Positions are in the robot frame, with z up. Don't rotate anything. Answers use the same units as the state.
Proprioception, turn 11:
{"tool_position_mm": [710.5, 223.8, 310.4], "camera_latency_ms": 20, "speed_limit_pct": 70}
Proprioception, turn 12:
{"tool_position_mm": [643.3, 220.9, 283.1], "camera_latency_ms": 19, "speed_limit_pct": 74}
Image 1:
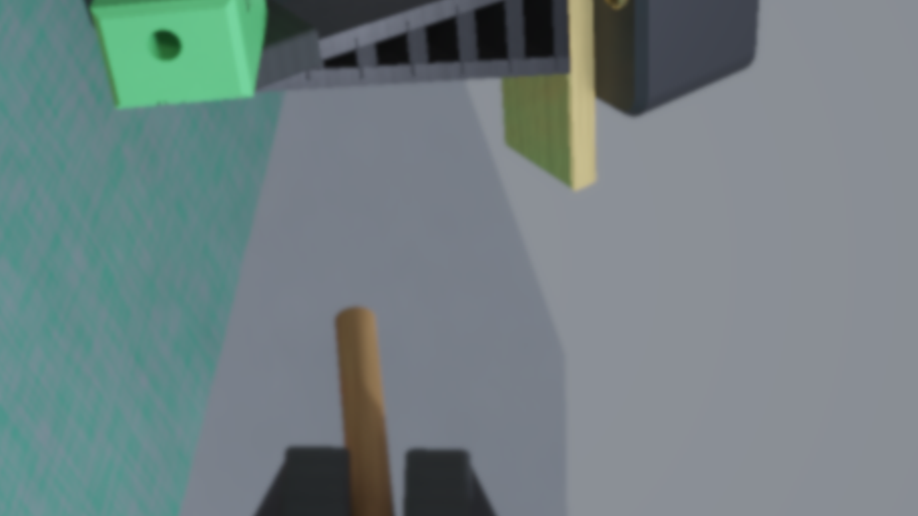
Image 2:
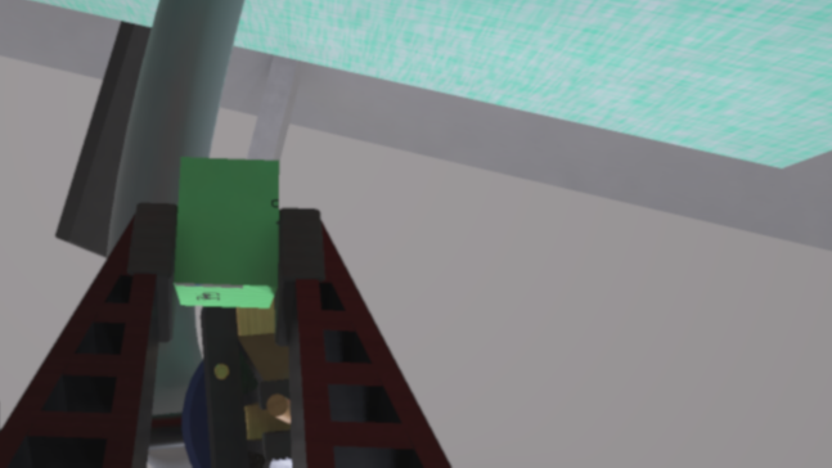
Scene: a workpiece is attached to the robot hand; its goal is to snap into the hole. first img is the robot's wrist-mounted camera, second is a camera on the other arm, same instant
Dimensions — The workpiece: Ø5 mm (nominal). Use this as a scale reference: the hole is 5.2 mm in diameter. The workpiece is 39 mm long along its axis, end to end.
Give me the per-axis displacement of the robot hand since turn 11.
[-67.2, -2.9, -27.3]
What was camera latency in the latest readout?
19 ms
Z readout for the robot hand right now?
283.1 mm
